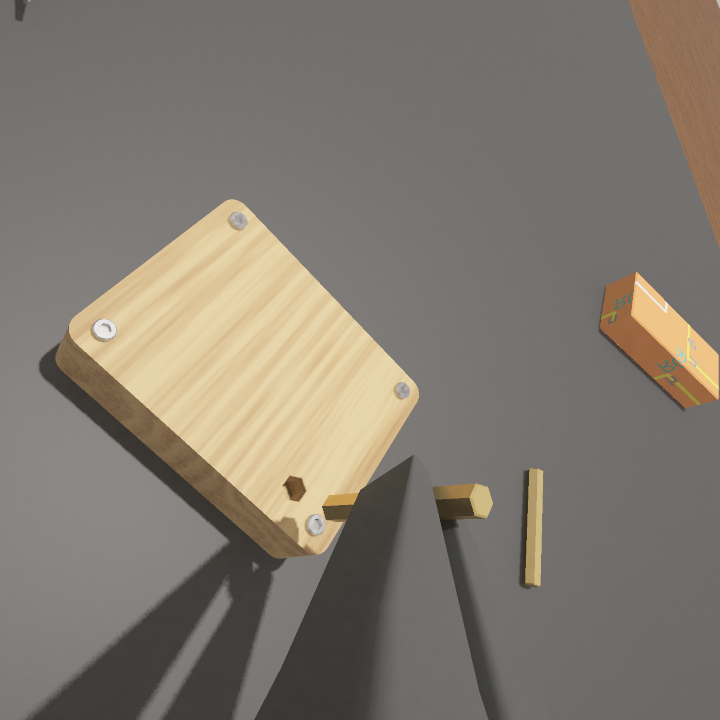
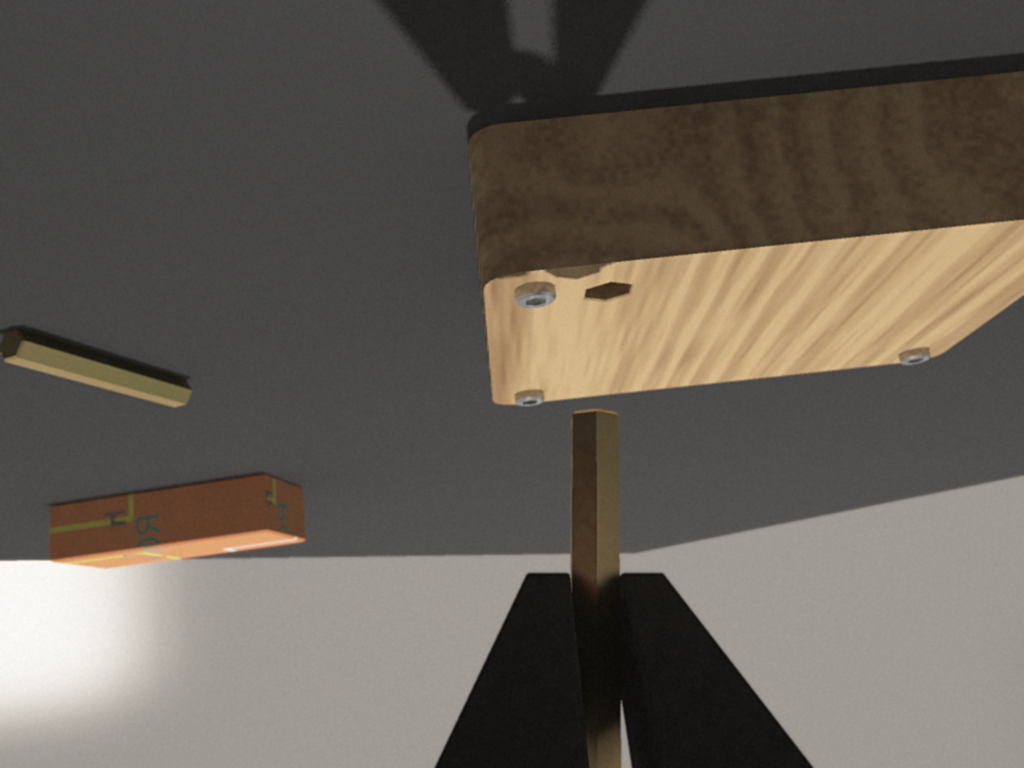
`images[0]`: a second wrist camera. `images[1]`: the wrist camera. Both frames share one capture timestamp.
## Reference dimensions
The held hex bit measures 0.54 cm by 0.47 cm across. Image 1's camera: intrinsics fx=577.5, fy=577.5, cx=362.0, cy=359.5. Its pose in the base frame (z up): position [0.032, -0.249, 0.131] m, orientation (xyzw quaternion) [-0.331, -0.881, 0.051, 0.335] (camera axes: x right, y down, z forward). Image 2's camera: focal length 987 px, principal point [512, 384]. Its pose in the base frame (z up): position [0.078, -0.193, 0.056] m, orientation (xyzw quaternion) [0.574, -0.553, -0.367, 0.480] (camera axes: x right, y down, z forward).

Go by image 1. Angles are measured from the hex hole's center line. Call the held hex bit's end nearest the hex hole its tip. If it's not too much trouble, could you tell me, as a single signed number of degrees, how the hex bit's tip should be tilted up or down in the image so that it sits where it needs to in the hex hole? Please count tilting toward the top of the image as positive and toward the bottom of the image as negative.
-6°
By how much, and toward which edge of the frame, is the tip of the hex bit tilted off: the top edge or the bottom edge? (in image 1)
6° toward the top edge
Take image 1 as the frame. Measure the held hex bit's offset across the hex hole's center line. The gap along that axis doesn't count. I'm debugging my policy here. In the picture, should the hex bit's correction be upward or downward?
Upward
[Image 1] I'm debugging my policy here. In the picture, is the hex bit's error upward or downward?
Downward
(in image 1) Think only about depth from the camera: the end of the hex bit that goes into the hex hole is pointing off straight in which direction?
Toward the camera
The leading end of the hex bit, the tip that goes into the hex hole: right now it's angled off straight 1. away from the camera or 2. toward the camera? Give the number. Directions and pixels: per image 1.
2
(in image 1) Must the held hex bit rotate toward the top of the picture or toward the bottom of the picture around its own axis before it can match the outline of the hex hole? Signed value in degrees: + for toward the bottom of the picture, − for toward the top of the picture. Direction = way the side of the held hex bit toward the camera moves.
0
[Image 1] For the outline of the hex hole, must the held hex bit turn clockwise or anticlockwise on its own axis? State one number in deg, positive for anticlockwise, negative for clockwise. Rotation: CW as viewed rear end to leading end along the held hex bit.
0
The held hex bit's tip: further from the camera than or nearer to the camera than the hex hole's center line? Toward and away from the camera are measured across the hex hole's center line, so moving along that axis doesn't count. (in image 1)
Nearer
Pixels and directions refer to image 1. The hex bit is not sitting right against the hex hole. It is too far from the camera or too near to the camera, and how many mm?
Too near to the camera, by 1.1 mm.
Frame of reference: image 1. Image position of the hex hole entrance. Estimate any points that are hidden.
[294, 488]
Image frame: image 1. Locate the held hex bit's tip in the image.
[331, 508]
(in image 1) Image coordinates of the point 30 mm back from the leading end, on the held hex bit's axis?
[448, 502]
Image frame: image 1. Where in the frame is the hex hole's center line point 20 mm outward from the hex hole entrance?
[343, 473]
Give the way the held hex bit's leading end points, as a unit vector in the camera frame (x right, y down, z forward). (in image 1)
[-0.64, 0.22, 0.73]
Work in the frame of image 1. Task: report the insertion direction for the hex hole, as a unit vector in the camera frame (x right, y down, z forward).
[-0.56, 0.31, 0.77]
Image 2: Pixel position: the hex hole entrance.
[608, 292]
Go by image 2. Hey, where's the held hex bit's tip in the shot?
[594, 414]
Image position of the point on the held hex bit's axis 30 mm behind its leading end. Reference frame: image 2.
[595, 721]
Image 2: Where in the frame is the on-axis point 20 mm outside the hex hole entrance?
[634, 467]
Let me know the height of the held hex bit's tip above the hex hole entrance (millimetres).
14.8 mm
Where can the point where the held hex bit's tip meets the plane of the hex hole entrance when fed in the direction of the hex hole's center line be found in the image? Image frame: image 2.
[576, 281]
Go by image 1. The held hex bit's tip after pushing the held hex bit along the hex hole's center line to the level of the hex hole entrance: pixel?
[296, 516]
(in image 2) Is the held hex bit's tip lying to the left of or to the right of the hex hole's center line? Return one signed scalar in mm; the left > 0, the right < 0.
3.3
